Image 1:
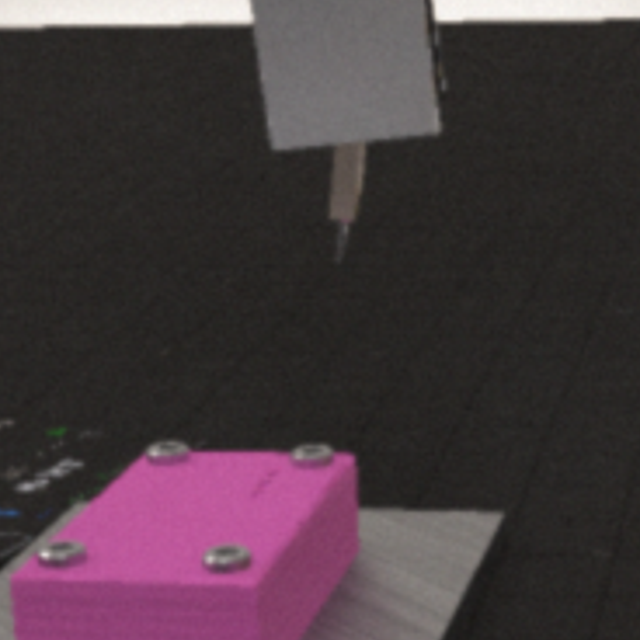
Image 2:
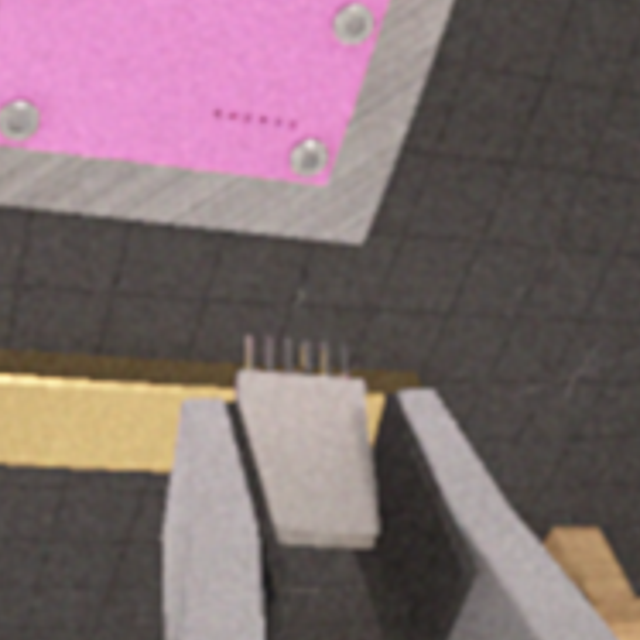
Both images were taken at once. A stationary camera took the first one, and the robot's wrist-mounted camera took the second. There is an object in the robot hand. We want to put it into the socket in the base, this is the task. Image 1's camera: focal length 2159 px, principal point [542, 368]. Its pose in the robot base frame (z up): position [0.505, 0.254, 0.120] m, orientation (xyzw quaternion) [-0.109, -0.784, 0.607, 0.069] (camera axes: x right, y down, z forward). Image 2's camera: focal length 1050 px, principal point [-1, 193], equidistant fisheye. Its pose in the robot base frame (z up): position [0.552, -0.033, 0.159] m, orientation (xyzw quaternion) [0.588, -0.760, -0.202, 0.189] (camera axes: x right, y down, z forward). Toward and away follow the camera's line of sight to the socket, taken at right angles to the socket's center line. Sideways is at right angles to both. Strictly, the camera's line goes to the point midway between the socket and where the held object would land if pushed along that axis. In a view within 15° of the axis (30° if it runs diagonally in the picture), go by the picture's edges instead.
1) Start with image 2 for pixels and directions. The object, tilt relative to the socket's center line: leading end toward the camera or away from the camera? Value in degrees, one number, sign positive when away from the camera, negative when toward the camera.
-2
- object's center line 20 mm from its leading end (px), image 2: [303, 464]
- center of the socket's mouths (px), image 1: [265, 482]
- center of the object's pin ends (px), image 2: [296, 342]
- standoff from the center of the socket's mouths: 37 mm
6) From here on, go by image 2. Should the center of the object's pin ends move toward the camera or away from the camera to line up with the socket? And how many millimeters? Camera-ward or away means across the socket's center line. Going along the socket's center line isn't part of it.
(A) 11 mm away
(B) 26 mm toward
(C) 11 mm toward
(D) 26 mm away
C
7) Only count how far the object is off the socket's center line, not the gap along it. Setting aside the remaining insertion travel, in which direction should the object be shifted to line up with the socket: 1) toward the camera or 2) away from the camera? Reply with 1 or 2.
1
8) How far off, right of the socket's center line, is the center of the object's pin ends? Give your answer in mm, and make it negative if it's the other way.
-8
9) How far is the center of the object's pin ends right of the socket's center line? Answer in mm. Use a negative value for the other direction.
-8
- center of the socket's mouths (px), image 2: [256, 119]
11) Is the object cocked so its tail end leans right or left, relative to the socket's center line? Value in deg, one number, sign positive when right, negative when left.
-14
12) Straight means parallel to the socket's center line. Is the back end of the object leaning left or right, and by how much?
Left, 14°
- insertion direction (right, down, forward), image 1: [0.02, 0.97, 0.25]
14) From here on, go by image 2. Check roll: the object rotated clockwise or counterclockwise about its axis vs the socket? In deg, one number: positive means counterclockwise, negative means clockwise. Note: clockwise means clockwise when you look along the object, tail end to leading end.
9
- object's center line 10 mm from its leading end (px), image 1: [347, 181]
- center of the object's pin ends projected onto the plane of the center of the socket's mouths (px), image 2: [233, 194]
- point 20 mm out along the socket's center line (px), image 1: [257, 355]
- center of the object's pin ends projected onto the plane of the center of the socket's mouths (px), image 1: [353, 484]
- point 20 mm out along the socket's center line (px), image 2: [292, 187]
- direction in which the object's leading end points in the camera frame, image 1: [-0.12, 0.89, 0.43]
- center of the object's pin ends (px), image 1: [342, 244]
